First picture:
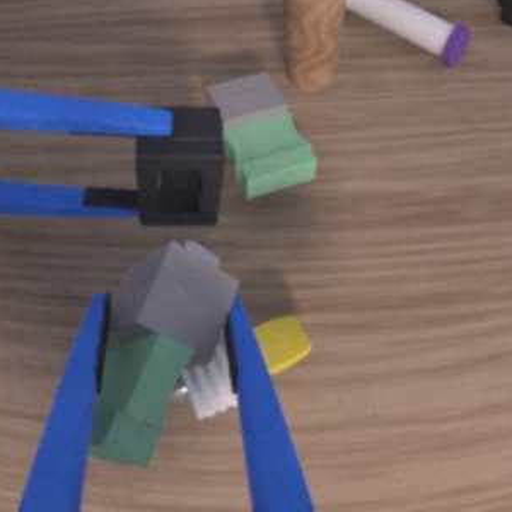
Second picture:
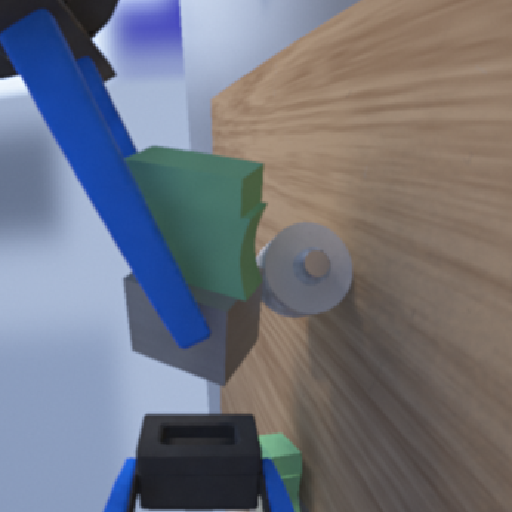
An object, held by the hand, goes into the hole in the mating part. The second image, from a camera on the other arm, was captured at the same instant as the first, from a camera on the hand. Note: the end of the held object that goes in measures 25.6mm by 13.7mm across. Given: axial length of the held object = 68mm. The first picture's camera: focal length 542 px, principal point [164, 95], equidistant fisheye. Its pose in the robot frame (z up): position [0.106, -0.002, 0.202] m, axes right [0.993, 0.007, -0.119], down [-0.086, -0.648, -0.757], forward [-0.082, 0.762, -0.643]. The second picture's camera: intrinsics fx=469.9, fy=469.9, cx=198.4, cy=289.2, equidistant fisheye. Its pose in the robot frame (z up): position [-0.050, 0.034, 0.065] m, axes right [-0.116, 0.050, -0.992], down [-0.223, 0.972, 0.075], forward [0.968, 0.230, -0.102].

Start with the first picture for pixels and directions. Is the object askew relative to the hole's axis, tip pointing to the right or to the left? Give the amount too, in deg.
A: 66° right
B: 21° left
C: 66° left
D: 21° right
D
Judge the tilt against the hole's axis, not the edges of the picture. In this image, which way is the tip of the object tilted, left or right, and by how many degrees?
Right, 21 degrees
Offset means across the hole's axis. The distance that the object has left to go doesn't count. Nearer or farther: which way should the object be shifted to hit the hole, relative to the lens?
Farther
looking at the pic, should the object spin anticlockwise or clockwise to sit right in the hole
anticlockwise
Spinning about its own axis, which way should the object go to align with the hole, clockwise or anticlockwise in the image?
It should go anticlockwise.
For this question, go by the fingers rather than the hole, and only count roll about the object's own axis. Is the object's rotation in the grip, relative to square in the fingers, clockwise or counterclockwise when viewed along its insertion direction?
Clockwise
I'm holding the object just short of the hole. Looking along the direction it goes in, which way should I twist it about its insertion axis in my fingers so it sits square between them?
Counterclockwise
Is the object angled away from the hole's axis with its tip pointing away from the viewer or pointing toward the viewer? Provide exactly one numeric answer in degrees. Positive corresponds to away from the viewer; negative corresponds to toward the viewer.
1
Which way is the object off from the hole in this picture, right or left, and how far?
Right, 1.8 mm
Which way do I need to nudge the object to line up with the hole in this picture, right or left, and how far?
Left, 1.8 mm
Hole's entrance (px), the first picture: [179, 194]
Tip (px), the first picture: [186, 260]
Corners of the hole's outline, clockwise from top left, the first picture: [158, 171], [201, 171], [198, 215], [159, 215]
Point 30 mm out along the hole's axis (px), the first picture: [181, 269]
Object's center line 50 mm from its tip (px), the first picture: [125, 399]
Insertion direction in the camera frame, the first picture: [0.00, -0.69, 0.73]
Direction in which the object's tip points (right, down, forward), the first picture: [0.36, -0.63, 0.69]
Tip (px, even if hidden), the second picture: [196, 359]
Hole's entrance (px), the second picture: [198, 433]
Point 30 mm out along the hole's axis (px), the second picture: [198, 353]
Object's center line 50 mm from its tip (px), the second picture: [193, 221]
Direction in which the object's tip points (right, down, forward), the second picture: [0.01, 0.83, 0.56]
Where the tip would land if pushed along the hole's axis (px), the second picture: [196, 430]
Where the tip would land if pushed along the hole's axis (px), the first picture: [184, 193]
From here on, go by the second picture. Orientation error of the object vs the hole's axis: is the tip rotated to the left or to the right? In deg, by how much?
Right, 1°
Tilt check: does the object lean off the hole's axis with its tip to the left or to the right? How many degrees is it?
Right, 1°
